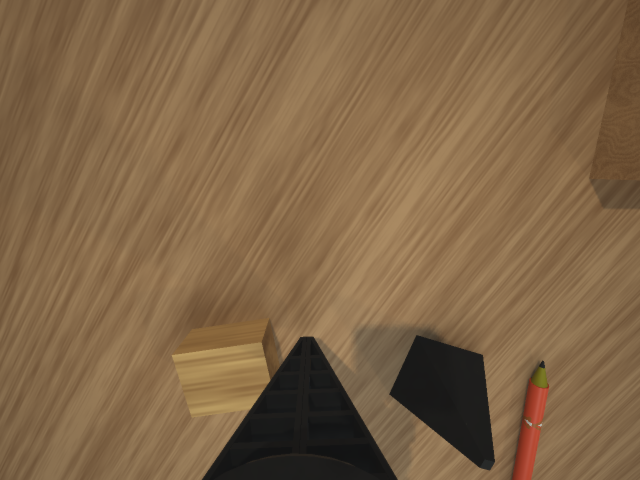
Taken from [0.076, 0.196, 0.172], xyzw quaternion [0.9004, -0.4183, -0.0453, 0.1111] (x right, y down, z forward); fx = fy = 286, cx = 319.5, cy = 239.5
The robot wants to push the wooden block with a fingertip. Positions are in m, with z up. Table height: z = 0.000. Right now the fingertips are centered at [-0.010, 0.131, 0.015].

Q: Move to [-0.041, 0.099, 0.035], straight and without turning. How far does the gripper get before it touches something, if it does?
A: All the way
